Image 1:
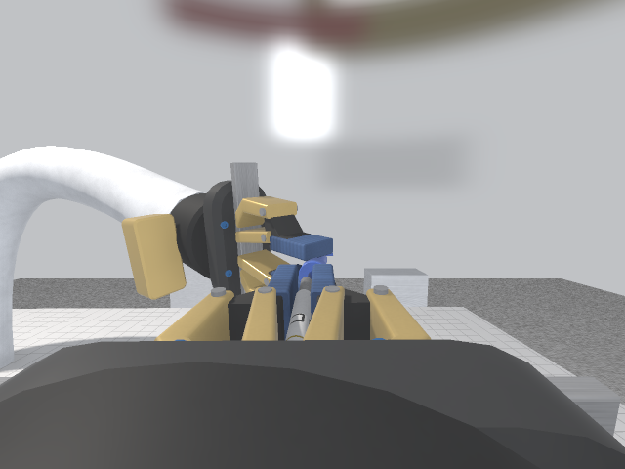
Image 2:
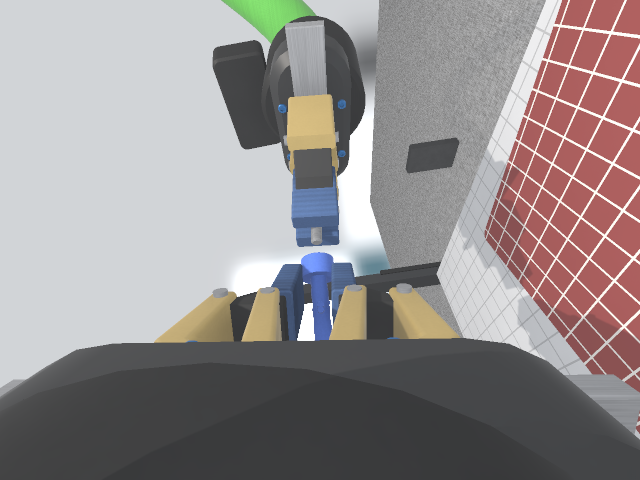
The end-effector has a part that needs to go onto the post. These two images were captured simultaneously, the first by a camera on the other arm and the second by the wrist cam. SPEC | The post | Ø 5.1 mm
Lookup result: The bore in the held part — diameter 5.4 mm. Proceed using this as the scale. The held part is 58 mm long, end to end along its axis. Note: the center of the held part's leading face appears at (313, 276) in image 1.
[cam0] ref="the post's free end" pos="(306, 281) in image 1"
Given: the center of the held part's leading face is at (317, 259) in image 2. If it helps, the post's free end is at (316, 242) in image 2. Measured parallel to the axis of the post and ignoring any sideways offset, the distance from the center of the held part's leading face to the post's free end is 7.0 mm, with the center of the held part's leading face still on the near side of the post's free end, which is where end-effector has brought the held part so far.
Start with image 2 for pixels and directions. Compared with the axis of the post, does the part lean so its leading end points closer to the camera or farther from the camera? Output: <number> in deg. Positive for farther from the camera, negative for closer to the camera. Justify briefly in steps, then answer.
If it were straight, the part would be seen about 59° from end-on
It's seen about 64° from end-on
Its back end leans 64 - 59 = 5° farther from the camera, so its leading end points closer to the camera
Answer: -5

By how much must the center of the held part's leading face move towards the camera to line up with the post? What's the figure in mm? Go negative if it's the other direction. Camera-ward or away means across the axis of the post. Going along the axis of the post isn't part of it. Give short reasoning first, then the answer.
Image 2: leading end at (317, 259), post at (316, 242)
Image 1: leading end at (313, 276), post at (306, 281)
Let g be the gap along the axis, d the offset away from image 2's camera, and s the offset to the right in image 2
s ≈ 0.0 mm
In image 2 it looks 7.4 mm out along the axis: 0.83 g + 0.56 d = 7.4
In image 1 it looks 2.8 mm across the axis (right is positive): 0.97 d + 0.23 s = 2.8
Solving: g = 7.0 mm, d = 2.9 mm
Answer: +2.9

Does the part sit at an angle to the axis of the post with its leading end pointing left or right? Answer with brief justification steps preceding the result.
Leading end at (317, 259)
30 mm back along its center line: (322, 327)
If it were straight, that would be at (318, 326)
The difference has a component of 4.0 px right
At about 2.56 px/mm, that's 4.0 / 2.56 = 1.6 mm
Its back end leans asin(1.6 / 30) = 3° that way, so its leading end points left
Answer: left

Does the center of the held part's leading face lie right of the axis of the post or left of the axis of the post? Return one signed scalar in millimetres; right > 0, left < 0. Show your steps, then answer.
Leading end at (317, 259), post at (316, 242)
Gap along the axis ≈ 7.0 mm
Pushed straight on, it lands at (316, 246)
Its miss has a component of 0.0 px right
Scale that way ≈ 2.2 px/mm
Offset = 0.0 / 2.2 = 0.0 mm
Answer: 0.0

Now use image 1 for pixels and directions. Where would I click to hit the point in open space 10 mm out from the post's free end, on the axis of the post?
(307, 274)

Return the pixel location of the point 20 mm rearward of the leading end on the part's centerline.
(317, 266)

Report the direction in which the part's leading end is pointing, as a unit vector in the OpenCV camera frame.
[-0.11, 0.14, -0.98]

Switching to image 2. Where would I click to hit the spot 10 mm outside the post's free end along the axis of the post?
(317, 262)

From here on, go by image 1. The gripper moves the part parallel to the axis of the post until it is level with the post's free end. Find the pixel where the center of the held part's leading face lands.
(312, 281)
